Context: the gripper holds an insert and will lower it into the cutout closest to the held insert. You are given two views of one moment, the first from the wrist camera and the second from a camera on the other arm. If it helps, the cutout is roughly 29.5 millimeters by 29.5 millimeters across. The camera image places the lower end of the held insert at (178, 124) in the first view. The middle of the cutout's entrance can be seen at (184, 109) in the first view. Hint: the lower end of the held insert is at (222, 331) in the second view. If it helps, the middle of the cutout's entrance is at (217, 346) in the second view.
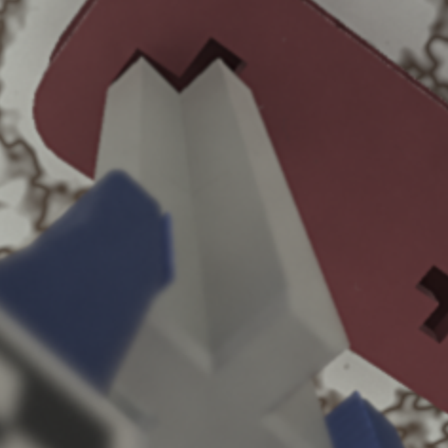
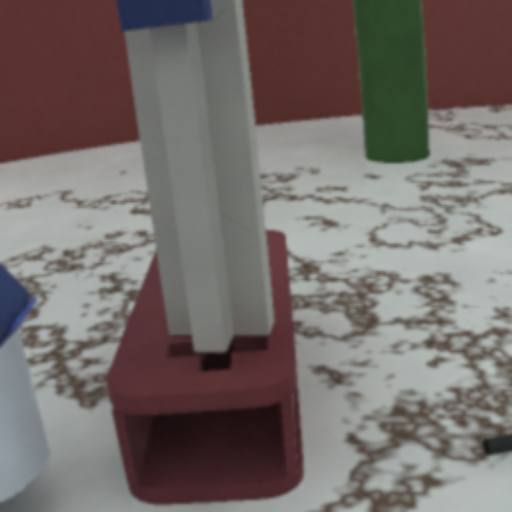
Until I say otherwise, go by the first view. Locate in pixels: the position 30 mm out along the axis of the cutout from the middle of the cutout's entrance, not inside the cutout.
(191, 158)

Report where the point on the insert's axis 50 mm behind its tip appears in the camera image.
(189, 224)

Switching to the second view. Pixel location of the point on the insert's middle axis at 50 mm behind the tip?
(201, 162)

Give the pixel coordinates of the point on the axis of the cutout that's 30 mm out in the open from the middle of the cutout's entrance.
(204, 250)

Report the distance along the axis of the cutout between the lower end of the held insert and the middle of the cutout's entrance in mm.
4.9 mm

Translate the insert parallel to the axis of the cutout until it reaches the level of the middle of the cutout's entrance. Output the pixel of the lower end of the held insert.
(224, 346)

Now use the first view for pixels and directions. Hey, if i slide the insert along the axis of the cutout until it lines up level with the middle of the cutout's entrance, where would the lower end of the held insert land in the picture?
(178, 117)

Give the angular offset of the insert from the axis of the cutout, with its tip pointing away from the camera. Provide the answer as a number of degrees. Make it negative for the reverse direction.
0

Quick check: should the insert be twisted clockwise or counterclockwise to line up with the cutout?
counterclockwise

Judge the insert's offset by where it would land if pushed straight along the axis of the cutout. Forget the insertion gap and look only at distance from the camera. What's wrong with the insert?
Too far from the camera.

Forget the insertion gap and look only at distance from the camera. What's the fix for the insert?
Move it toward the camera.

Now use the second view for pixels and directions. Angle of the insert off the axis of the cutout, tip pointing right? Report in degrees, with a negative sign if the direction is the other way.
0
